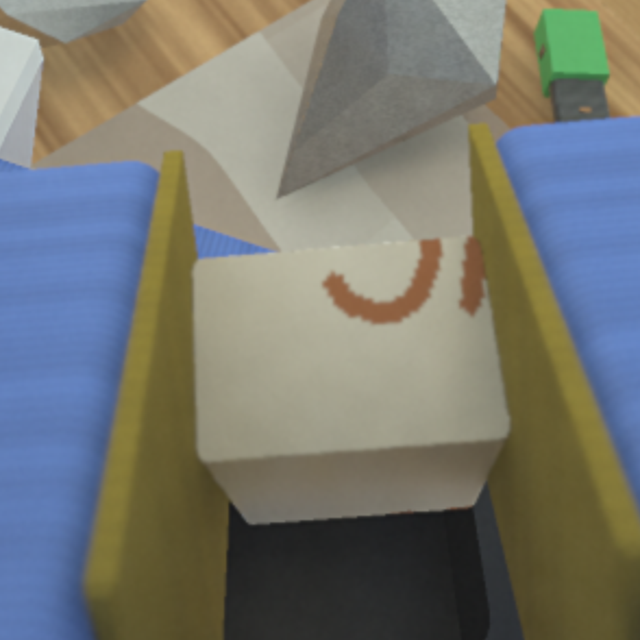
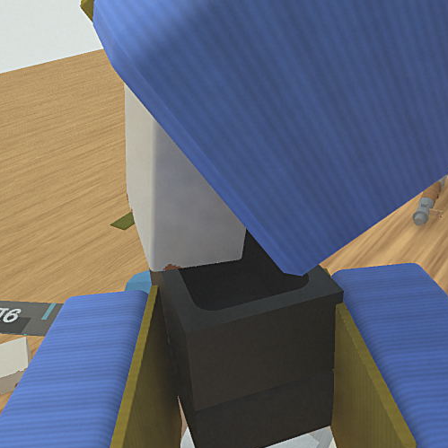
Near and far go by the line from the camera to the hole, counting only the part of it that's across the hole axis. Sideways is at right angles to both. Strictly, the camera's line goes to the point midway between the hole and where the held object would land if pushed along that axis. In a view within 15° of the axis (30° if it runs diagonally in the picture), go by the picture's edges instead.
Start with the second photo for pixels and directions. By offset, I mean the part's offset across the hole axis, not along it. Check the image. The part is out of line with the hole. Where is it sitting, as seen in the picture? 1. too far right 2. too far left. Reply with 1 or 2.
2

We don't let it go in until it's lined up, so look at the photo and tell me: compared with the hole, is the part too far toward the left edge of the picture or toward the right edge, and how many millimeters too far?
Toward the left edge, 6 mm

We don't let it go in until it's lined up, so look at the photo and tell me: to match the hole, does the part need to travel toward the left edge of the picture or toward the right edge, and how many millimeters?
Toward the right edge, 6 mm

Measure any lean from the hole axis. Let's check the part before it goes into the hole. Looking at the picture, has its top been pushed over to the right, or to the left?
Right

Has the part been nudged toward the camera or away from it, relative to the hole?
Toward it

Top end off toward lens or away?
toward

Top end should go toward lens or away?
away
